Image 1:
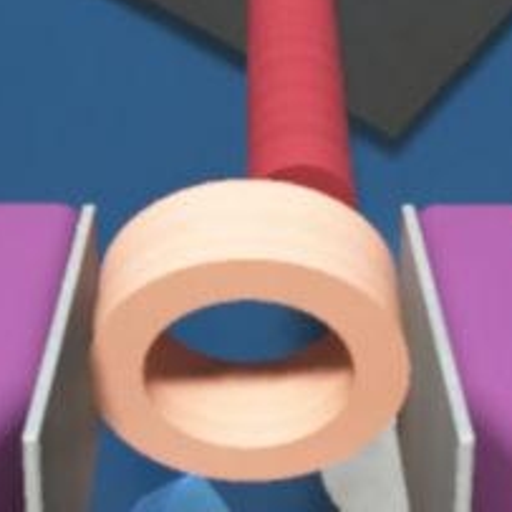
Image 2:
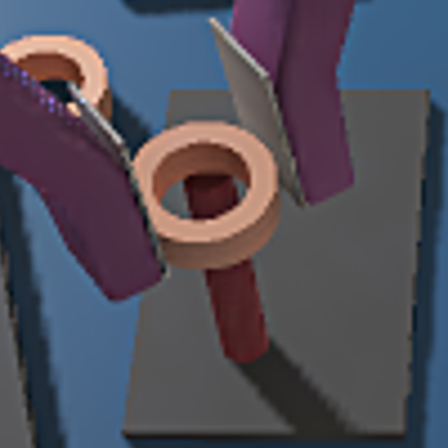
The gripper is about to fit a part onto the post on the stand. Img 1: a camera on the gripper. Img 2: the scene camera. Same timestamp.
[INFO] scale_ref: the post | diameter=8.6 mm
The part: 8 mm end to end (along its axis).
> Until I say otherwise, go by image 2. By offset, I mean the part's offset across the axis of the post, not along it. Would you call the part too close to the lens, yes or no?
Yes
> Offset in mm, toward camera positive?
9 mm
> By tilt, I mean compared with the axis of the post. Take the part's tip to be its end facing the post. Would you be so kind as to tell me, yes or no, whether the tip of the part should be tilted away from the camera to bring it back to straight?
No
